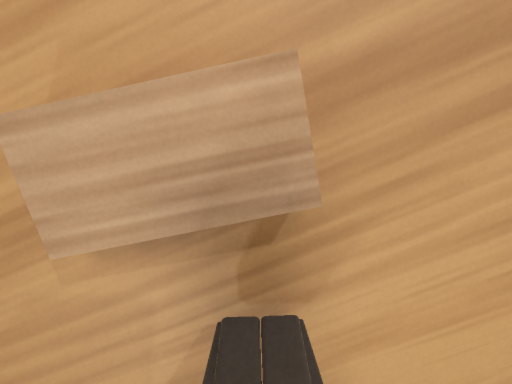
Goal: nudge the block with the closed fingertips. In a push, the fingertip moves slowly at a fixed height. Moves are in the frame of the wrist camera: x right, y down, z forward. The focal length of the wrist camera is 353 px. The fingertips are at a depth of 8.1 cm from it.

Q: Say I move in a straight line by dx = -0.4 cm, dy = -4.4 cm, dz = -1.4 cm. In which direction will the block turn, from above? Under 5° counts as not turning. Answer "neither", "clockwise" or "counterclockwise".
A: counterclockwise
